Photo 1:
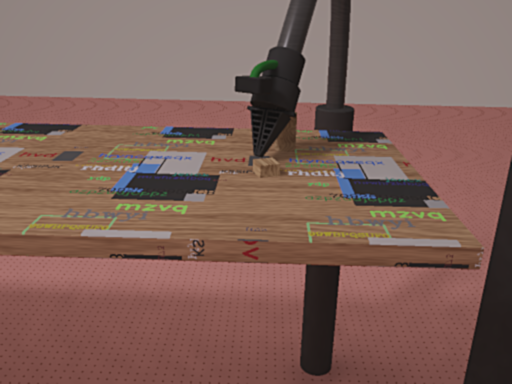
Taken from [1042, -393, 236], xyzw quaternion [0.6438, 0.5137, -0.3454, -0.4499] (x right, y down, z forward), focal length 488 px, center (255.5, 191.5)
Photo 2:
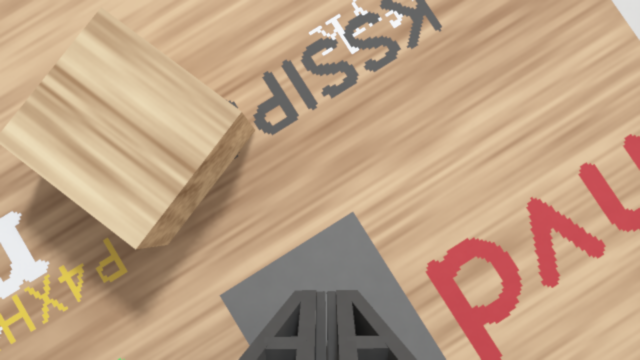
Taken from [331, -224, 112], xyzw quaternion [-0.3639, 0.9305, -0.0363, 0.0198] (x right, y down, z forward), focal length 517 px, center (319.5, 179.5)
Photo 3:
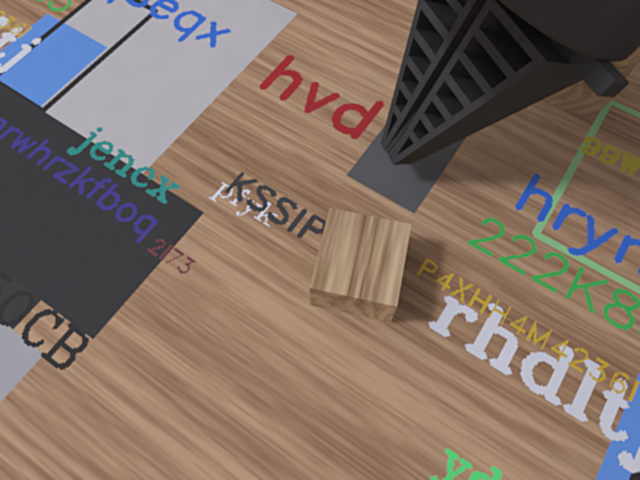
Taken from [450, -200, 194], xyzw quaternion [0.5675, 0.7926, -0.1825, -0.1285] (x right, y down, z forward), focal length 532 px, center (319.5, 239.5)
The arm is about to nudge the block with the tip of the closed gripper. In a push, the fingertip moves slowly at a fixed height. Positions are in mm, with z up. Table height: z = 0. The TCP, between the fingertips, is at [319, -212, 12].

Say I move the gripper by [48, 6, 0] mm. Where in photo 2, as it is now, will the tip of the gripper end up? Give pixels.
[123, 166]

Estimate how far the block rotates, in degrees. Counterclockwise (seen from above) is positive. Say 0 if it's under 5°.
-31
